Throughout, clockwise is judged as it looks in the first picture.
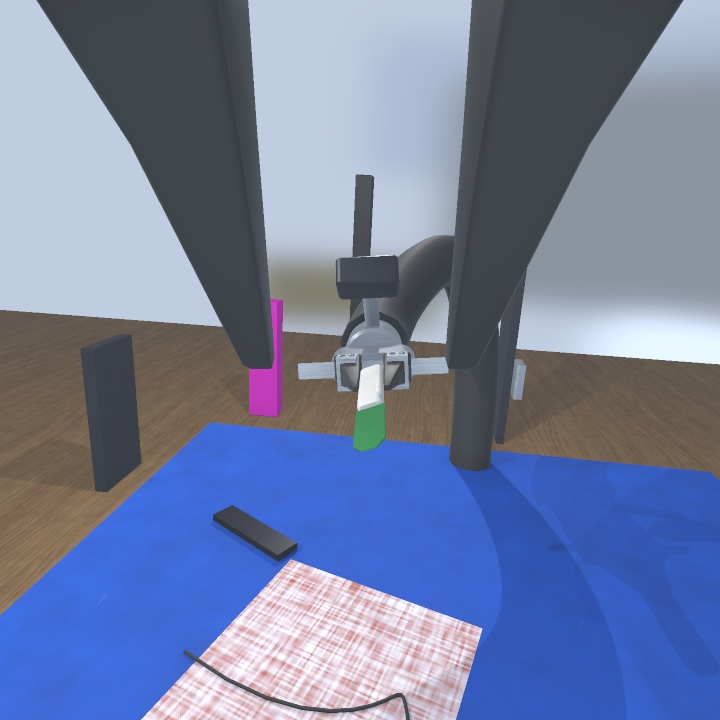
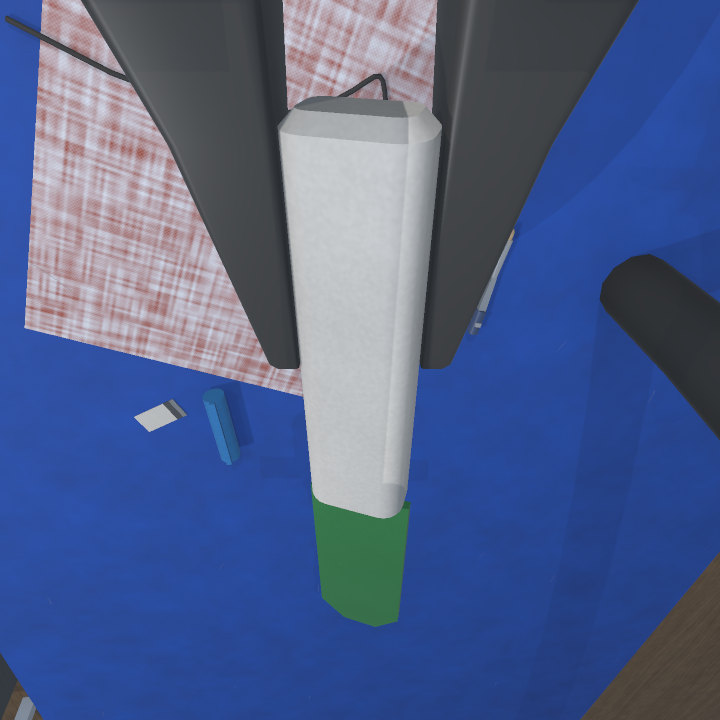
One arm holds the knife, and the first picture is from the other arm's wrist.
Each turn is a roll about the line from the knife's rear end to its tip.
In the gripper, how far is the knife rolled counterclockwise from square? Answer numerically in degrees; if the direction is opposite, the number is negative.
17
